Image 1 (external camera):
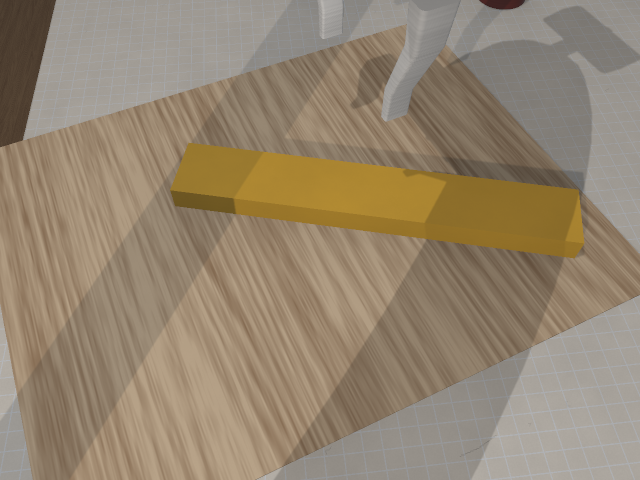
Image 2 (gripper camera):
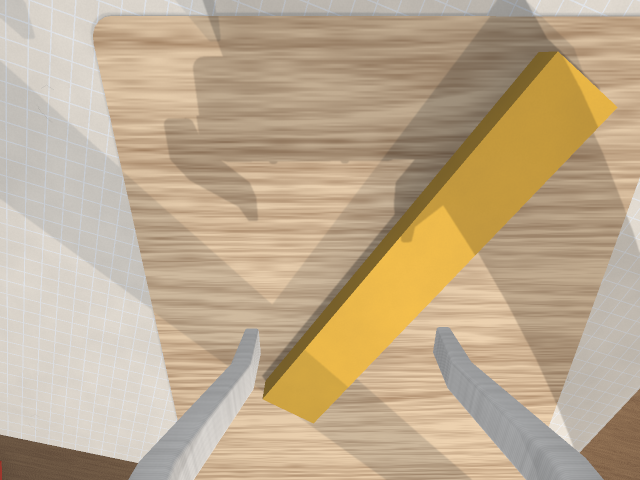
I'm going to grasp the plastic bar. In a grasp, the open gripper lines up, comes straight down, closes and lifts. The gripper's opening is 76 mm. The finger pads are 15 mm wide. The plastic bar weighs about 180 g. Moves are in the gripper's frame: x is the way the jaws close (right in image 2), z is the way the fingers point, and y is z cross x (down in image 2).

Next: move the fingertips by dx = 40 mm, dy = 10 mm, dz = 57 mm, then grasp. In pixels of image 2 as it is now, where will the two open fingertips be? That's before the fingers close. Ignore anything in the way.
(342, 289) and (473, 288)

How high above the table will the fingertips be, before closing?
24 mm

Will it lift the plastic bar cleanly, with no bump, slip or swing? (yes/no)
no

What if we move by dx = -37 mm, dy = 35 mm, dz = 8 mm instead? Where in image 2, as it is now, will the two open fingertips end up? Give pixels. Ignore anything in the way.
(192, 387) and (346, 386)
